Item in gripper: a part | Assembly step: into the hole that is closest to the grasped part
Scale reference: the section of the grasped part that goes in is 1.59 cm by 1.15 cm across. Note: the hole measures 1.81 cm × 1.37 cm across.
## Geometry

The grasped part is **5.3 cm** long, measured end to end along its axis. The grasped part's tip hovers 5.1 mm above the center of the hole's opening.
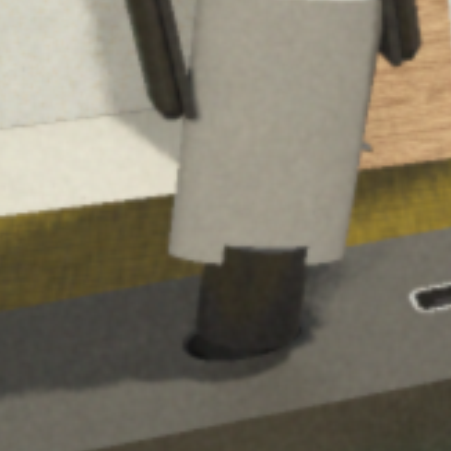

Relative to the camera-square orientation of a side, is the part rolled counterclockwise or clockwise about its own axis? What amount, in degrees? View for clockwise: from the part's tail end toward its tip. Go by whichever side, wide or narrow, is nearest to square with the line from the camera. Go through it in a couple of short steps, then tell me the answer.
Across its tip, its midline runs from (198, 331) to (294, 331)
Square to the camera, that would run from (197, 324) to (295, 338)
So it's rolled about 18° counterclockwise
Final answer: 18° counterclockwise

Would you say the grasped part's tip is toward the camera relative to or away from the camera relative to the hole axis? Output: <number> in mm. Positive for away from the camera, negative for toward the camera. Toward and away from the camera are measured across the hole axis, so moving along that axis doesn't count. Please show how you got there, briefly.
Tip at (246, 331), hole at (242, 335)
Gap along the axis ≈ 5.1 mm
Pushed straight in, it lands at (252, 360)
Its miss has a component of 26.1 px toward the camera
Scale that way ≈ 3.23 px/mm
Offset = 26.1 / 3.23 = 8.1 mm
Final answer: -8.1

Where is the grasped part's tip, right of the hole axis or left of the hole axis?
right

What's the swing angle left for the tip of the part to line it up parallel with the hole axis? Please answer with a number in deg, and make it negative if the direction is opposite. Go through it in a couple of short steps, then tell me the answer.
Tip at (246, 331)
50 mm back along its center line: (292, 8)
If it were straight, that would be at (186, 9)
The difference has a component of 104.3 px right
At about 7.48 px/mm, that's 104.3 / 7.48 = 13.9 mm
Its tail end leans asin(13.9 / 50) = 16° that way, so its tip points left
Final answer: -16

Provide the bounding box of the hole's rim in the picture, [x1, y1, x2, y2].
[185, 312, 299, 359]

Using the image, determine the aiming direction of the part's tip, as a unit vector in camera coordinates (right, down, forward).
[-0.18, 0.85, 0.50]

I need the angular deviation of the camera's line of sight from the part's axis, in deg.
61
